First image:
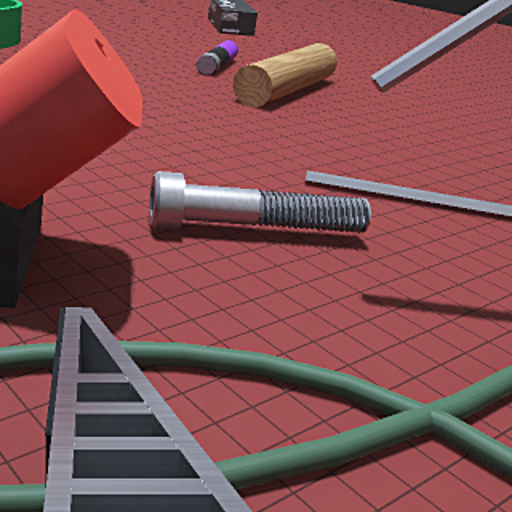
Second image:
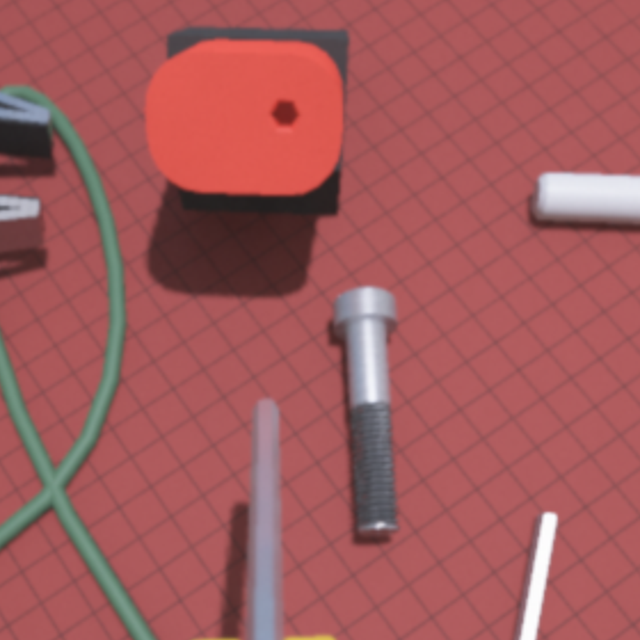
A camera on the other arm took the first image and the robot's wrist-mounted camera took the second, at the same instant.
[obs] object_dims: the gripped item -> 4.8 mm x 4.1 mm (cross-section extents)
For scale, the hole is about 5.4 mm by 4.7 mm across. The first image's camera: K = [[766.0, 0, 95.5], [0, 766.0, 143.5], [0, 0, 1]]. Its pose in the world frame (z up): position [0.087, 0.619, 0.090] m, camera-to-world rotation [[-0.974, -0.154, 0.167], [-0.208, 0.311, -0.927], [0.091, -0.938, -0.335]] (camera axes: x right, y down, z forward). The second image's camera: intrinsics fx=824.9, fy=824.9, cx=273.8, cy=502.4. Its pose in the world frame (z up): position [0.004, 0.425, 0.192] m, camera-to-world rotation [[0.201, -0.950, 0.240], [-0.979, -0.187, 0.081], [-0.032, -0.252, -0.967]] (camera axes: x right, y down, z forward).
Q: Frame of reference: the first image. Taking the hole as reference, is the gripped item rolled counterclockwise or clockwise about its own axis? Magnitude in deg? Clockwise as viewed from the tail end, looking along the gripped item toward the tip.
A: Counterclockwise, 1.7°
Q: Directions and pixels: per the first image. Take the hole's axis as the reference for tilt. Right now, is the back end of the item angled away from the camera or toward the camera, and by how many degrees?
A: Away from the camera, 4.7 degrees
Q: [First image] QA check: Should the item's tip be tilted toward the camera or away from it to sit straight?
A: The tip should be tilted 4.7° away from the camera.
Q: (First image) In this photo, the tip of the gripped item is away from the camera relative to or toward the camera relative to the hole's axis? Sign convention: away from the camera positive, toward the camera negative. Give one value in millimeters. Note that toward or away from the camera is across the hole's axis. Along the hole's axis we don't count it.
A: 11
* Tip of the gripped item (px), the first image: (376, 85)
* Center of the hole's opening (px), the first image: (102, 49)
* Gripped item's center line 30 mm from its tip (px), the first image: (497, 8)
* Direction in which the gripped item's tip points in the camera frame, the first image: [-0.82, 0.55, 0.17]
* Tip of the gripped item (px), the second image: (265, 408)
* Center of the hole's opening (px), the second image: (284, 116)
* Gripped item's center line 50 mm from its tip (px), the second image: (264, 588)
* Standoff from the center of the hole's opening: 44 mm
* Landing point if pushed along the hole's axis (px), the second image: (280, 322)
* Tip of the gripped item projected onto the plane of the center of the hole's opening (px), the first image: (212, 191)
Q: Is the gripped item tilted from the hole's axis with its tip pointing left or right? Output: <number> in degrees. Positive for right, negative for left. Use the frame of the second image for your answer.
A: -4.2
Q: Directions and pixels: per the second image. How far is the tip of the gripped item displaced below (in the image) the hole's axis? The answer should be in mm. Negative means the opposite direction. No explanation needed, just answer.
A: 43
